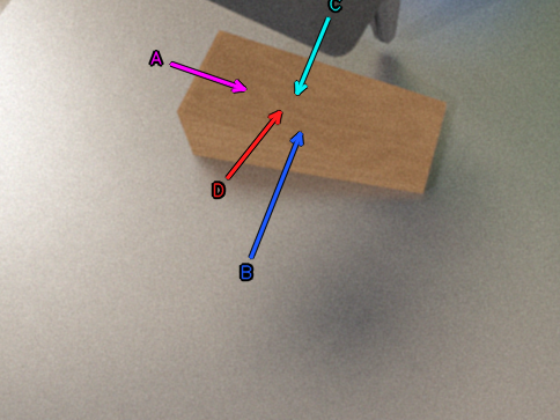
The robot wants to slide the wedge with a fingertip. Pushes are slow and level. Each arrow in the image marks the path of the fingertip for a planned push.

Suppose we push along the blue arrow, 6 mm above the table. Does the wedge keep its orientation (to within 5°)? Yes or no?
No
